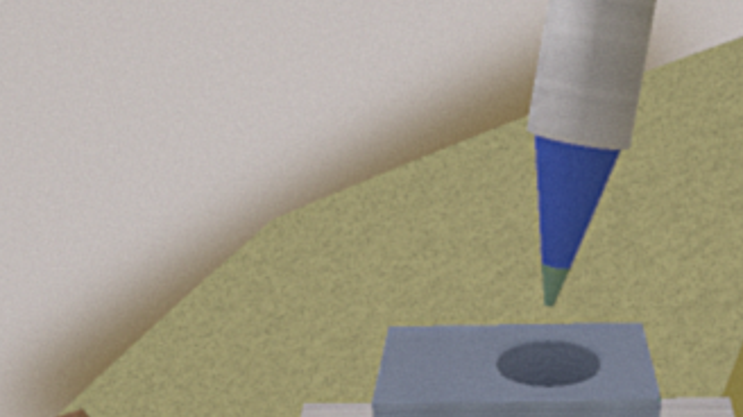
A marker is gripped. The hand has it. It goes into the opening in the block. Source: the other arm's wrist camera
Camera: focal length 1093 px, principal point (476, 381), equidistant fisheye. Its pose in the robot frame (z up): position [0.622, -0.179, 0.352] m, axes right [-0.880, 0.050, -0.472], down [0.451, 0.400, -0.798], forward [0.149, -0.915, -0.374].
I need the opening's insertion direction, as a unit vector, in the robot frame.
[0.44, -0.08, -0.89]
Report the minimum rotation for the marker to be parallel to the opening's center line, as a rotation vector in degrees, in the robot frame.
[-6, 11, -4]
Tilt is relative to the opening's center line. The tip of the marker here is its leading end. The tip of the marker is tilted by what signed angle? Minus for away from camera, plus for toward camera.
+8.6°
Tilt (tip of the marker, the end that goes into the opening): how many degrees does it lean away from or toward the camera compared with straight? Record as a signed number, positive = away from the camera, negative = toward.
-8.6°
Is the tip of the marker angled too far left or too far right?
Too far left
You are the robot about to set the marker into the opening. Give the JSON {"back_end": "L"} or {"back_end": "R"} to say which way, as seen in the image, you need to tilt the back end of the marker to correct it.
{"back_end": "L"}
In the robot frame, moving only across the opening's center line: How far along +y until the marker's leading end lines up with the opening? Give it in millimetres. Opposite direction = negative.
6.3
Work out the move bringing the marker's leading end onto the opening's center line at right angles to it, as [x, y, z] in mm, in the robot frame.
[0.9, 6.3, -0.1]
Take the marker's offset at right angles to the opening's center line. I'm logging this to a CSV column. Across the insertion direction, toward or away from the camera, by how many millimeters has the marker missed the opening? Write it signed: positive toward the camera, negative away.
-6.4
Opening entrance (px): (548, 359)
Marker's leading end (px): (548, 305)
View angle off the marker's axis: 74.5°
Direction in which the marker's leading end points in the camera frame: [-0.15, 0.93, 0.34]
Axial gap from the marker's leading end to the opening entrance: 7.1 mm
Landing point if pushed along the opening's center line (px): (548, 342)
